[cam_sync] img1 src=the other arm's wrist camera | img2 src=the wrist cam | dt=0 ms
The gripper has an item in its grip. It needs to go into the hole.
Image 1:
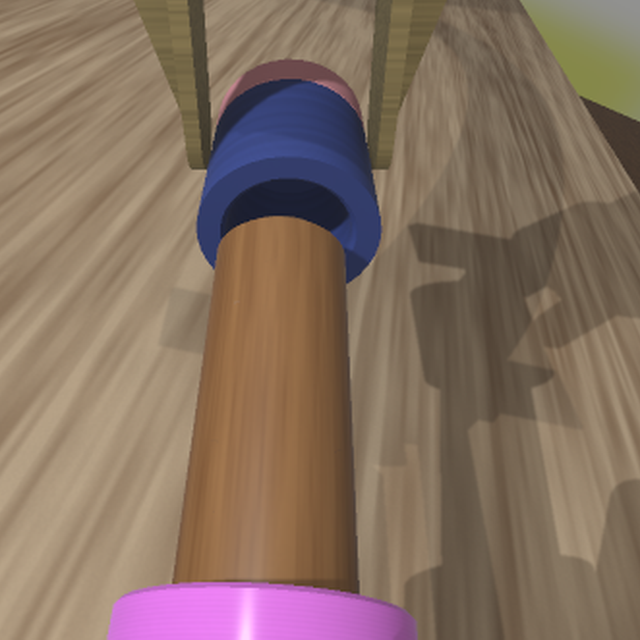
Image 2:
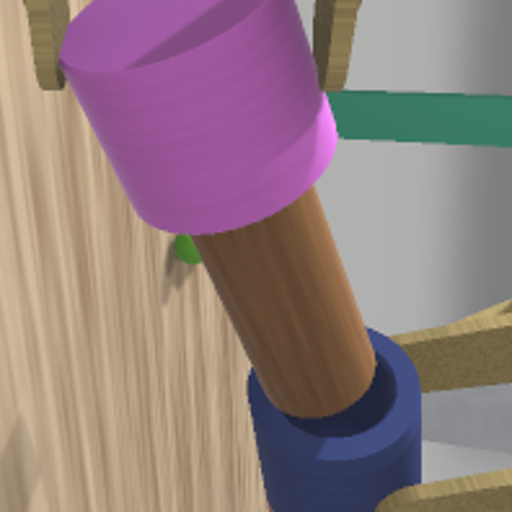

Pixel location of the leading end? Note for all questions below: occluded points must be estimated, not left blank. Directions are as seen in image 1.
[281, 248]
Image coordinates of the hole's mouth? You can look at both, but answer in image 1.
[288, 234]
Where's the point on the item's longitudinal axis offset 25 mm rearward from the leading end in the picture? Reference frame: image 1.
[274, 393]
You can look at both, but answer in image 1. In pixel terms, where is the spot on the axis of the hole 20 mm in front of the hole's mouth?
[287, 326]
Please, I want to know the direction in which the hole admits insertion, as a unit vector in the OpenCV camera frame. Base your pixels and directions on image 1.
[0.03, -0.58, 0.81]
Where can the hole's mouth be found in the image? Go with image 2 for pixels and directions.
[331, 384]
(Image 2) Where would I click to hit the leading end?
[320, 374]
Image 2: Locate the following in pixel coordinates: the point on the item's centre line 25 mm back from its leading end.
[280, 278]
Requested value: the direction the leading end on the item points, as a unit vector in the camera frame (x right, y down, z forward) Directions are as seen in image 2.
[0.36, 0.79, 0.50]
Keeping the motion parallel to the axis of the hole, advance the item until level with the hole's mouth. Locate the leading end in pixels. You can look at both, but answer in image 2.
[321, 381]
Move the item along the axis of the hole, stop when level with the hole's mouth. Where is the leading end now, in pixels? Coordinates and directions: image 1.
[281, 241]
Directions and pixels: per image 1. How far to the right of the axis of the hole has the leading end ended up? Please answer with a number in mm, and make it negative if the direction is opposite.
-1.1
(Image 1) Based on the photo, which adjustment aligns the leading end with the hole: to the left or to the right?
right
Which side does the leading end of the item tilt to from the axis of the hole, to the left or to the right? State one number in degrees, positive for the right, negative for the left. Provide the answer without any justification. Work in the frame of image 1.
1
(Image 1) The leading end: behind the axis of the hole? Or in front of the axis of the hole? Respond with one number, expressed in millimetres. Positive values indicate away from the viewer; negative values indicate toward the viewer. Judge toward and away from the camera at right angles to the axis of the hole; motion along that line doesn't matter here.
1.7
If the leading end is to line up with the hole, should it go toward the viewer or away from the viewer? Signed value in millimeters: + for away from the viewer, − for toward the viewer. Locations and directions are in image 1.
-1.7
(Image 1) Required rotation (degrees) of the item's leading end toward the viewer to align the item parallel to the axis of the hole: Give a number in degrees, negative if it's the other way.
-11
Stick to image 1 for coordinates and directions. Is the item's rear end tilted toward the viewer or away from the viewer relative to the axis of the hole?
away
